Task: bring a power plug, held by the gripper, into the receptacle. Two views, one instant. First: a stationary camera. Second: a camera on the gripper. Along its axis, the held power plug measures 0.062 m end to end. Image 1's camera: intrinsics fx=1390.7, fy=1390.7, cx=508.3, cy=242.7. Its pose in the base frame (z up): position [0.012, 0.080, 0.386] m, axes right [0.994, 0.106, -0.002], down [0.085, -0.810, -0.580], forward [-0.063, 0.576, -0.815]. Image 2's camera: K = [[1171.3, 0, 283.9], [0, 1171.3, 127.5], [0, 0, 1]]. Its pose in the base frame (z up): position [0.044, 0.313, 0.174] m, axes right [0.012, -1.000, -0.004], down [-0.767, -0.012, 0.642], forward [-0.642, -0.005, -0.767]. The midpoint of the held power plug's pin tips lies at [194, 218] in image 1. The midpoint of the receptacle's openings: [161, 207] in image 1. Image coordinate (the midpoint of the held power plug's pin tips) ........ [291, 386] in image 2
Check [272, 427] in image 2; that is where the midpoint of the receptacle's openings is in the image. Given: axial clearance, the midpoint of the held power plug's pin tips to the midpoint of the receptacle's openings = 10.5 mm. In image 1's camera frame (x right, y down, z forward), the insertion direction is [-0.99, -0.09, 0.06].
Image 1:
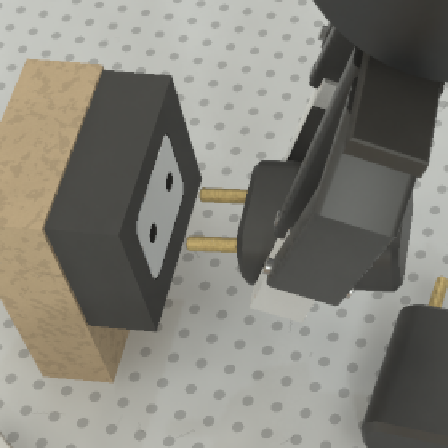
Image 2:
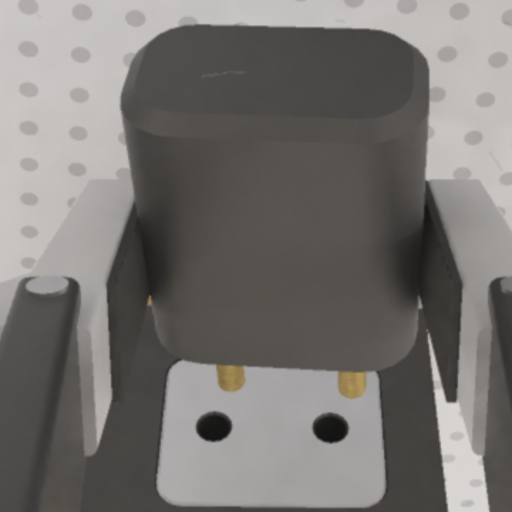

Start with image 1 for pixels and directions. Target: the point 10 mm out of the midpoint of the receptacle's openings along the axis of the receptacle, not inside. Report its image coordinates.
[194, 209]
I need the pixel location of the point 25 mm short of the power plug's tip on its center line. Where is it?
[279, 222]
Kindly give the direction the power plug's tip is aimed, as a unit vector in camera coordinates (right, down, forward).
[-1.00, -0.05, 0.03]
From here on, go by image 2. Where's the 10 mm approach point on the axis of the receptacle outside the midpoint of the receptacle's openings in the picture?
[272, 388]
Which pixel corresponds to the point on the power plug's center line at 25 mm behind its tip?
[285, 277]
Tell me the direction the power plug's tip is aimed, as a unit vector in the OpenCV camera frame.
[0.04, 0.77, 0.64]
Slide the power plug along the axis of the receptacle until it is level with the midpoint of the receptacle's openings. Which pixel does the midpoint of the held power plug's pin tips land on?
[290, 426]
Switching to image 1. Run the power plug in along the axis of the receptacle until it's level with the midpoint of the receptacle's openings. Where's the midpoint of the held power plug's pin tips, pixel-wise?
[159, 215]
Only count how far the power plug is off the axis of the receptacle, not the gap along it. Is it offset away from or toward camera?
Toward
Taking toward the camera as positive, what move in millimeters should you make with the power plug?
-2 mm
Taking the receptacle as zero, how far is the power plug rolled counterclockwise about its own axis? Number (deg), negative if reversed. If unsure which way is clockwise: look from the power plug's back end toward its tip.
-5
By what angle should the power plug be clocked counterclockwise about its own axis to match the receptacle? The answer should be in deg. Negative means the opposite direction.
5
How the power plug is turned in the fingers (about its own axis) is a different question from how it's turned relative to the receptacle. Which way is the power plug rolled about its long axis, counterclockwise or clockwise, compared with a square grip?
clockwise
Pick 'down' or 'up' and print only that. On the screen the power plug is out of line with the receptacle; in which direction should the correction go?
up
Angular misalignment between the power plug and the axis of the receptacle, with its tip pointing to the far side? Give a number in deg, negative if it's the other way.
-2
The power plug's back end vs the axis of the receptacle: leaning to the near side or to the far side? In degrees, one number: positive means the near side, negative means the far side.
-2
